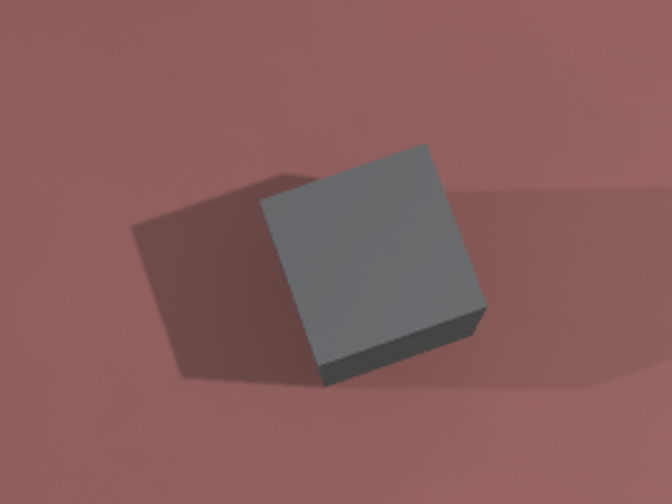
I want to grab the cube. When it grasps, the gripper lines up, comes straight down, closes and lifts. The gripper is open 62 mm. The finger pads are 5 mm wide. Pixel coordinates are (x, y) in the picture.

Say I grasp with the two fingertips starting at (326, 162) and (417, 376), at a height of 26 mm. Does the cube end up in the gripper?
Yes.
